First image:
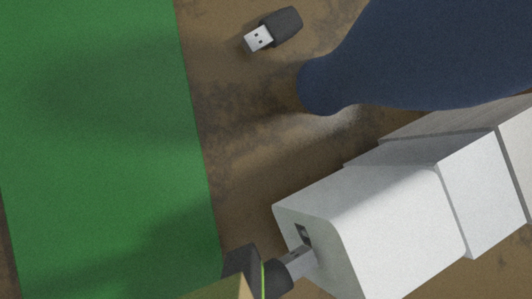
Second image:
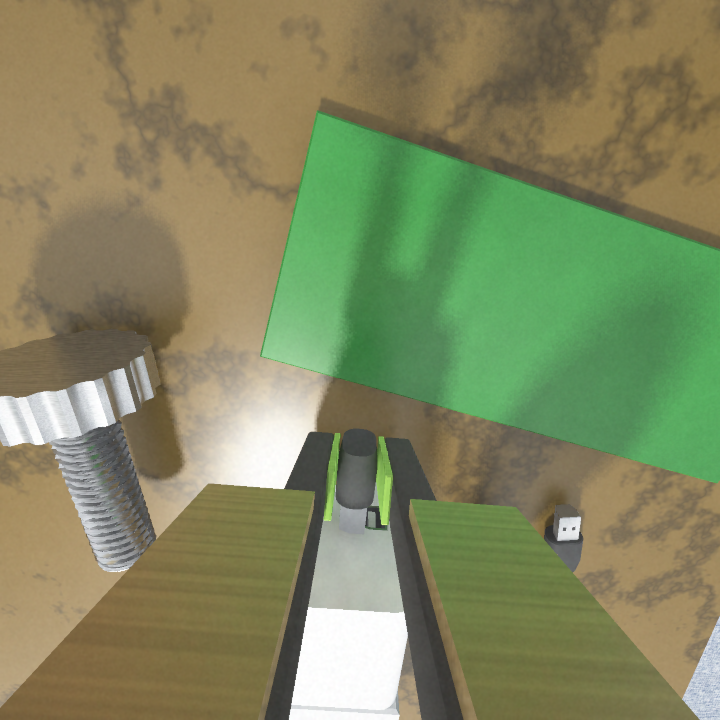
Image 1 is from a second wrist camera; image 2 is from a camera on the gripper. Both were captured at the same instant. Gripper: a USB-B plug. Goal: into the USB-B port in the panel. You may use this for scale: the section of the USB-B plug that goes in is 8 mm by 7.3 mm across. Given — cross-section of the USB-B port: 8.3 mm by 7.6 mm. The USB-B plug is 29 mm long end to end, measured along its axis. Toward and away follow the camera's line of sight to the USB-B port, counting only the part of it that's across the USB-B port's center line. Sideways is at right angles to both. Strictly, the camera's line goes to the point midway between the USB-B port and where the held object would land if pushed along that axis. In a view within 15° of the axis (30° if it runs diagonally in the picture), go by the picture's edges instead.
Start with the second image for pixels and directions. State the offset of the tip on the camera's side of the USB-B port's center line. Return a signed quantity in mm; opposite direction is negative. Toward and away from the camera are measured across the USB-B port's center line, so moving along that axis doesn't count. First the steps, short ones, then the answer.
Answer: The second image: tip at (351, 523), USB-B port at (372, 517)
The first image: tip at (311, 255), USB-B port at (303, 235)
Let g be the gap along the axis, d the offset away from the second image's camera, and s the offset to the right in the second image
s ≈ -5.8 mm
In the second image it looks -2.4 mm out along the axis: 0.72 g + 0.69 d + 0.02 s = -2.4
In the first image it looks 1.1 mm out along the axis: 0.95 g + 0.27 d - 0.12 s = 1.1
Solving: g = 1.9 mm, d = -5.3 mm
=> +5.3
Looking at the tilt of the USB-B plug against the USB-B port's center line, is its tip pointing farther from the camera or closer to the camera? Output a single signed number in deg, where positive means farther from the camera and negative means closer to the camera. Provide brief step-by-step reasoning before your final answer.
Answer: If it were straight, the USB-B plug would be seen about 45° from end-on
It's seen about 43° from end-on
Its rear end leans 45 - 43 = 2° closer to the camera, so its tip points farther from the camera
=> +2
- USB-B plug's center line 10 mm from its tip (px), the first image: (288, 269)
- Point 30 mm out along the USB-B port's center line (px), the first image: (231, 275)
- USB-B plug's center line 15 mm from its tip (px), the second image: (355, 483)
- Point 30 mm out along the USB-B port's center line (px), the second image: (381, 434)
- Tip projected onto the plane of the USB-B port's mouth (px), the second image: (351, 527)
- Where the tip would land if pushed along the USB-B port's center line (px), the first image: (315, 252)
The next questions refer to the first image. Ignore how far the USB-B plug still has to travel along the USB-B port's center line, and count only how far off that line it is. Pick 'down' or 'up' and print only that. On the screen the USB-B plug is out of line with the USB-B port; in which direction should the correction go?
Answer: up
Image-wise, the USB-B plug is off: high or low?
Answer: Low
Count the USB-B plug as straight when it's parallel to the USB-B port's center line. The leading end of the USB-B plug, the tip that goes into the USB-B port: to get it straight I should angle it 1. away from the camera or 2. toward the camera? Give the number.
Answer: 2
